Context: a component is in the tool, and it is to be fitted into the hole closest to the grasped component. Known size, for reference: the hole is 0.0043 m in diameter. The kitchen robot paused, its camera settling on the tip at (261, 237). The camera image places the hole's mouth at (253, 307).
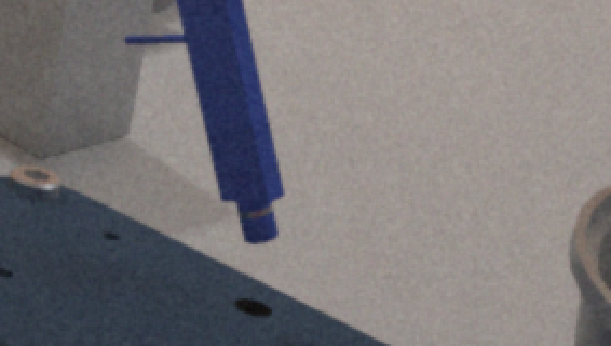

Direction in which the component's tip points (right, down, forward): [0.23, 0.95, 0.20]
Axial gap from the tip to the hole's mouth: 8.2 mm
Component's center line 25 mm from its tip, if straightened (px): (316, 23)
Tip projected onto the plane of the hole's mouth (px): (244, 304)
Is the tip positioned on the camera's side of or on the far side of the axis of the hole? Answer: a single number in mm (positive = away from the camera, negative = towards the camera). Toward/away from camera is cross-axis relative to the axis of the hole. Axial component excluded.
+0.2
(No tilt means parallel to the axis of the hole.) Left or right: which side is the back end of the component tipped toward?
Left
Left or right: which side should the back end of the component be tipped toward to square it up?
Right
